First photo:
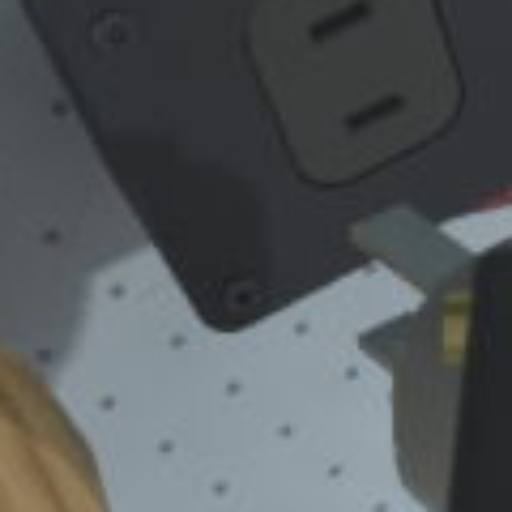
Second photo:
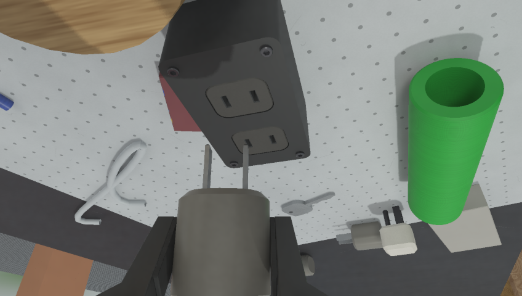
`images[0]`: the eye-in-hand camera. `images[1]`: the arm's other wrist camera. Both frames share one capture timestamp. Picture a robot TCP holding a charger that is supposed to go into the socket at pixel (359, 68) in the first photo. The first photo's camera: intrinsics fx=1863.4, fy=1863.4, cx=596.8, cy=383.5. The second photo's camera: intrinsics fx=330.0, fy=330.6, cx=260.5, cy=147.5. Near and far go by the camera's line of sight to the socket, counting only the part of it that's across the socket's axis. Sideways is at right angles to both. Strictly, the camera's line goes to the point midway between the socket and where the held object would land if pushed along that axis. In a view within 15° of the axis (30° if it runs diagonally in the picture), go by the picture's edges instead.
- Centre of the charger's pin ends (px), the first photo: (378, 274)
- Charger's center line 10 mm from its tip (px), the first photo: (442, 323)
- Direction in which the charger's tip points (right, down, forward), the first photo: [-0.66, -0.49, 0.57]
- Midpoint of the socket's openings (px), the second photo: (240, 99)
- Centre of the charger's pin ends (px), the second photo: (227, 147)
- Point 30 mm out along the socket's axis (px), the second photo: (237, 158)
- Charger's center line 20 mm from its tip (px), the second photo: (225, 205)
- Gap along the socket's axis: 33 mm
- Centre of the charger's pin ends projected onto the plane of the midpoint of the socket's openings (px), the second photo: (232, 78)
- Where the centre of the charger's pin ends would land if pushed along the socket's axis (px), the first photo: (255, 113)
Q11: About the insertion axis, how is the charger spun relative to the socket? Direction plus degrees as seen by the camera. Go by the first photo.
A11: CW 15.4°
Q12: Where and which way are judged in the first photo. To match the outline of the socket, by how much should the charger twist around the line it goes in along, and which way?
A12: Anticlockwise, 15.4°.
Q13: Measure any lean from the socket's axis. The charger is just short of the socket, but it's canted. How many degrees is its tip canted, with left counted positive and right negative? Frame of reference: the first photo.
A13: +11.3°
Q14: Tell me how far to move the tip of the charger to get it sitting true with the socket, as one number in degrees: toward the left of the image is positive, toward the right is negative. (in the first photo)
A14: -11.3°
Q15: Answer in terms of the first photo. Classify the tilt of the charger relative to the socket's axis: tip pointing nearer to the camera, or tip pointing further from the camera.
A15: Nearer
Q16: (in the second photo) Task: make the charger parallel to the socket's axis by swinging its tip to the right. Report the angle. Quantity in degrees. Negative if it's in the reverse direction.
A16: 1.4
